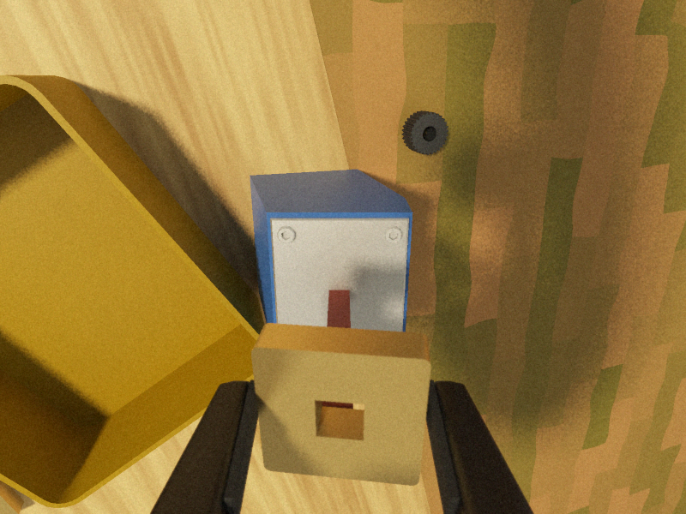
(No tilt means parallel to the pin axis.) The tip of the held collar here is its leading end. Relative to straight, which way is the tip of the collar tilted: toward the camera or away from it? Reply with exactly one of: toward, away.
toward
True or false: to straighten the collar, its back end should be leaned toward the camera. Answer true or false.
true
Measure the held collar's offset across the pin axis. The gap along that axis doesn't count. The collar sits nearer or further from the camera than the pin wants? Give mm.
Nearer, 13.2 mm.
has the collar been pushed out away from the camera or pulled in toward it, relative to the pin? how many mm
pulled in toward the camera, 13.2 mm
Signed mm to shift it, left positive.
1.5 mm
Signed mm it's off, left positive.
-1.5 mm
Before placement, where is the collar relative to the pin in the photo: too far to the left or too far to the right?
It's too far to the right.
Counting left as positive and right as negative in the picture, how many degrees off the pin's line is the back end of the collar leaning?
6.7°
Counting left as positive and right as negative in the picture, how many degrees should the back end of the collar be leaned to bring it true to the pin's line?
-6.7°
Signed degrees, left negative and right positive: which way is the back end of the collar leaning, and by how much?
-6.7°
